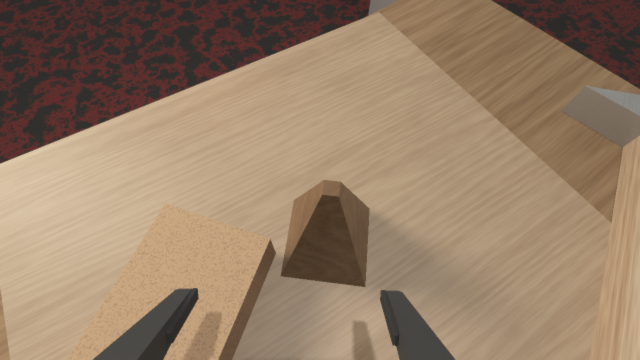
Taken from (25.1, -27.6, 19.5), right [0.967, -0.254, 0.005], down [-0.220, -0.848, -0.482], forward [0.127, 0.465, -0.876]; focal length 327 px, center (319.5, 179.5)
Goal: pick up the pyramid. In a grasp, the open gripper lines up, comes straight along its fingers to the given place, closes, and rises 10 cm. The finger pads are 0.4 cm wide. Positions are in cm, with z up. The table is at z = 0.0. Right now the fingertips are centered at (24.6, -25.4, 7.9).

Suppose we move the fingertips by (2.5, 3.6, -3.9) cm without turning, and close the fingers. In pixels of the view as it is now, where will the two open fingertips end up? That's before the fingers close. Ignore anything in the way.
(267, 221) and (389, 222)

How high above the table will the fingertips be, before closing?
3.9 cm

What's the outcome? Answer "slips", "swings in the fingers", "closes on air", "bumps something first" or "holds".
holds

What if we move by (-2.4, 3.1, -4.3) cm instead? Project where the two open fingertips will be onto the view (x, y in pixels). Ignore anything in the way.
(171, 257) and (297, 258)

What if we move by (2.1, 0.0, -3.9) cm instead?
(273, 295) and (410, 297)

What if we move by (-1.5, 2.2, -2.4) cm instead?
(176, 259) and (320, 260)

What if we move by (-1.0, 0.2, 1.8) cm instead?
(142, 285) and (355, 287)

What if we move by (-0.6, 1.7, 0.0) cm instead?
(177, 251) and (348, 252)

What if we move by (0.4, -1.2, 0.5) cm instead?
(208, 326) and (407, 329)
